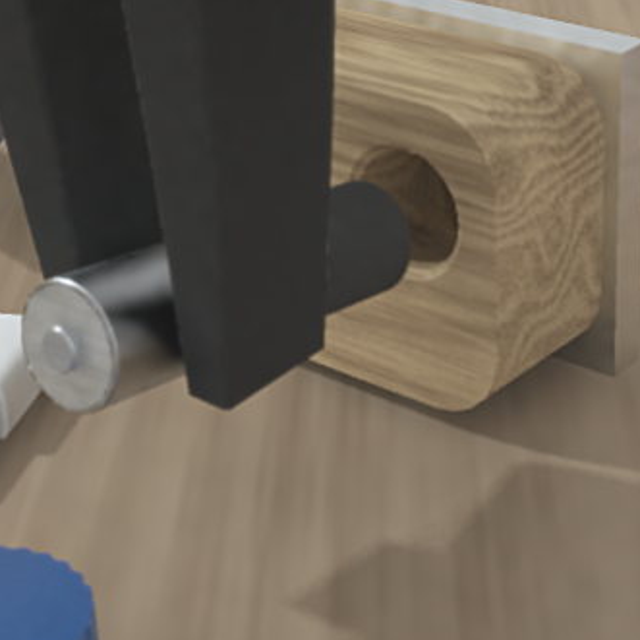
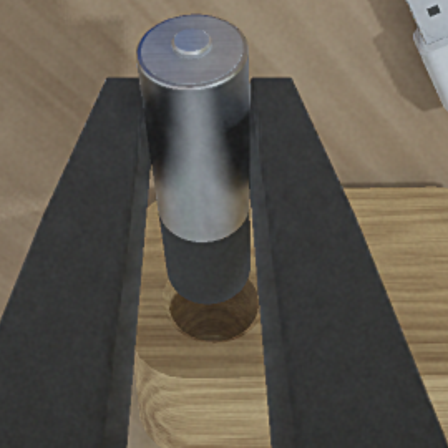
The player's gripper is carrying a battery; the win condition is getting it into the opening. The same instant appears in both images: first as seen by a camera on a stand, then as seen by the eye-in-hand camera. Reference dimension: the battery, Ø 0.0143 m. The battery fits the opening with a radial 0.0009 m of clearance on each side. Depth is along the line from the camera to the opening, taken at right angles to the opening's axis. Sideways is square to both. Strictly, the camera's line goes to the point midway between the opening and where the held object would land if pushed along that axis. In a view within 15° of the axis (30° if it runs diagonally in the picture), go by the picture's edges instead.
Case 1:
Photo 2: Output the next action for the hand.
Tilt the battery's back end 8 degrees away from the camera, pivoting on its tip. Shift the battery 0.08 cm right. Then guide it straight in.
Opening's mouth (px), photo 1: (402, 212)
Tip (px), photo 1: (366, 236)
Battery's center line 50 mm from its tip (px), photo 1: (66, 347)
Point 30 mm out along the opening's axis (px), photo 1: (239, 300)
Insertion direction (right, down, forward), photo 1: [0.63, -0.31, 0.71]
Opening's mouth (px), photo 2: (213, 297)
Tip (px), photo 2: (208, 266)
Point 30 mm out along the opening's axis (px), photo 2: (212, 172)
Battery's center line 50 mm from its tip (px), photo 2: (192, 47)
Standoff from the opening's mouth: 0.82 cm
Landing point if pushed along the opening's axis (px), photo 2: (209, 297)
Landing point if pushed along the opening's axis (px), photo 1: (408, 214)
